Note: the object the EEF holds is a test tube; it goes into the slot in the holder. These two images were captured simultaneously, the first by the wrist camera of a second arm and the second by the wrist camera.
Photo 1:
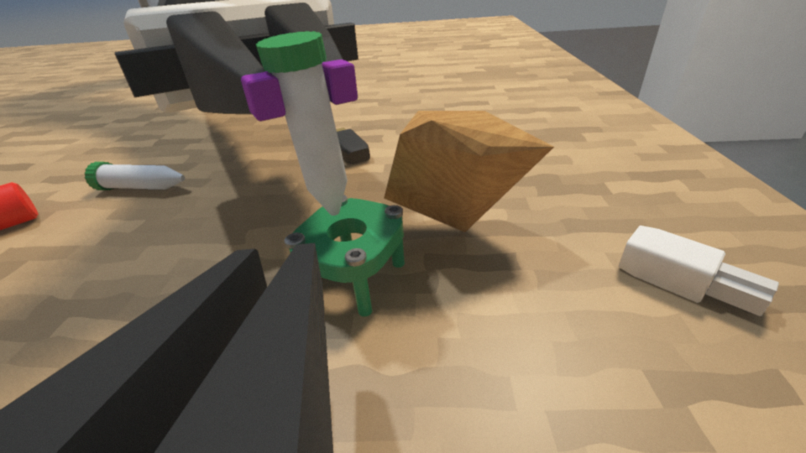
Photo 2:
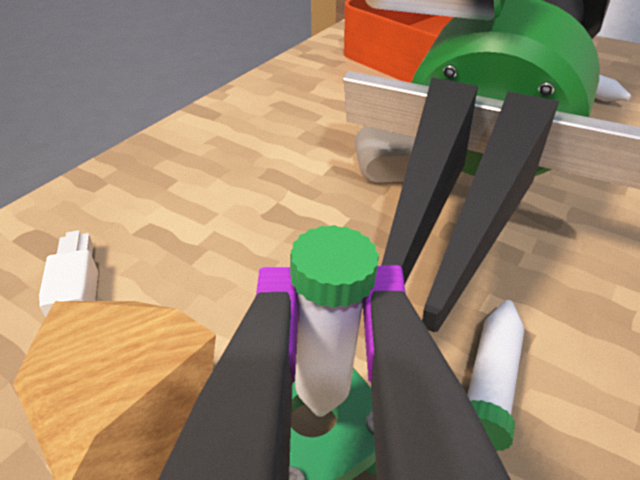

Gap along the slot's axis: 6.4 mm
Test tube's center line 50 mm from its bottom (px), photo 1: (295, 63)
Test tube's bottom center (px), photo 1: (334, 212)
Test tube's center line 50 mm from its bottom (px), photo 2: (332, 275)
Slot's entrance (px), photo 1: (346, 229)
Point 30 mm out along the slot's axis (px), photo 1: (332, 151)
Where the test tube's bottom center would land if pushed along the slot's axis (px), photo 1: (337, 227)
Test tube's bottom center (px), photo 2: (320, 410)
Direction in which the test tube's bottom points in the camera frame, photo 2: [-0.05, 0.76, 0.65]
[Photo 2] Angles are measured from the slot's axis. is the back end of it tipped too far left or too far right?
right
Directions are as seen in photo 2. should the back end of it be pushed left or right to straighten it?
left
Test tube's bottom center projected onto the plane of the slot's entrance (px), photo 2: (320, 422)
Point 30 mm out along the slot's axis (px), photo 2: (310, 346)
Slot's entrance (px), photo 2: (312, 412)
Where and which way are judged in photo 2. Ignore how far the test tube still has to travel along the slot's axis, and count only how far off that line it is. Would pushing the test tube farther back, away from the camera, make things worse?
No
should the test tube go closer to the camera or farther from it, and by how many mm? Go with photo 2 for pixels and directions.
farther from the camera, 3.1 mm
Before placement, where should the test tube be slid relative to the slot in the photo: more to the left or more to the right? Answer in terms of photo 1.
It should be slid more to the right.
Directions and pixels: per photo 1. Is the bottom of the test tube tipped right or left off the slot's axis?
Right
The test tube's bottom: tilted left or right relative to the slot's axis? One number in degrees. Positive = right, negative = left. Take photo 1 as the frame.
+3
